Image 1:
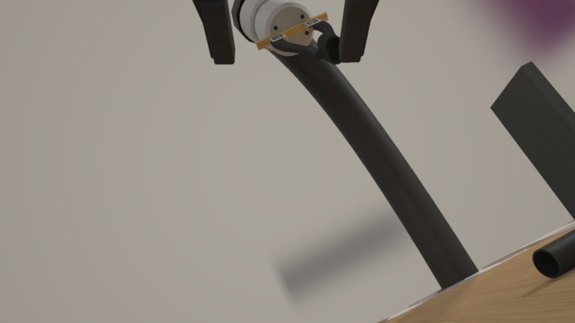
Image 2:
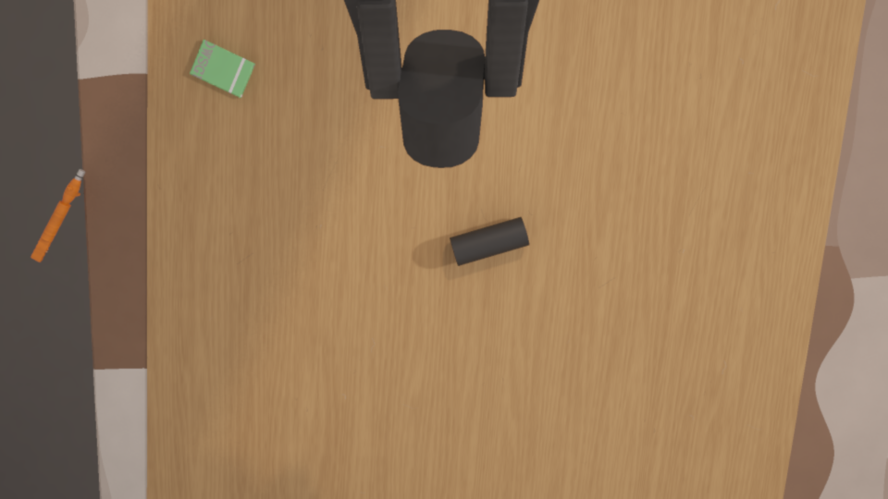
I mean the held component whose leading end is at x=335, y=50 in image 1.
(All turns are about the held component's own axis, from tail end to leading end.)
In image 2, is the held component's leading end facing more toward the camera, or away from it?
away
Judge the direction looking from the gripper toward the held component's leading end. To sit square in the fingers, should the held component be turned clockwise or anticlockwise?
anticlockwise
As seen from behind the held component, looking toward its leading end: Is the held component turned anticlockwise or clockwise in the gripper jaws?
clockwise
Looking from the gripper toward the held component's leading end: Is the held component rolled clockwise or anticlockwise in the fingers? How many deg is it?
7 degrees clockwise
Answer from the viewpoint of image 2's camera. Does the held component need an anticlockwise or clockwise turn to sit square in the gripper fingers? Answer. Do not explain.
anticlockwise
